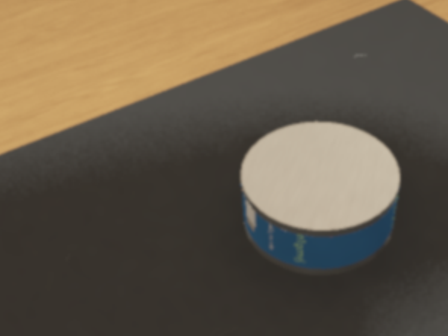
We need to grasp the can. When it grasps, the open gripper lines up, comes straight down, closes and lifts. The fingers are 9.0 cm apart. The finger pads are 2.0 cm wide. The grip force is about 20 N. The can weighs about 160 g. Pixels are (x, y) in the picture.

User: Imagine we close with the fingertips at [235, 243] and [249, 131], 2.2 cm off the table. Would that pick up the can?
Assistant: No
